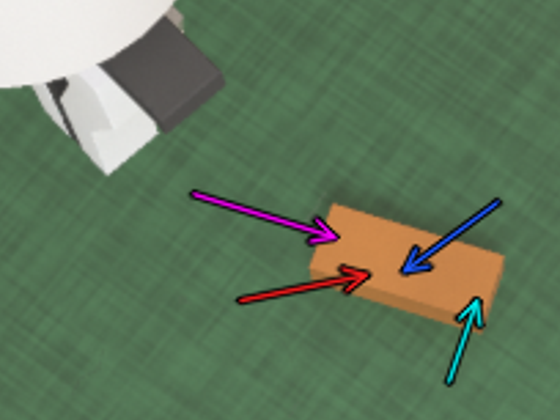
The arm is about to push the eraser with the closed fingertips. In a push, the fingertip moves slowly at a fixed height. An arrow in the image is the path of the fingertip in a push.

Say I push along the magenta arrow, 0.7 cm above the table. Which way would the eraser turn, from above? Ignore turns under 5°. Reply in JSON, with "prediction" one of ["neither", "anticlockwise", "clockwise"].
{"prediction": "neither"}
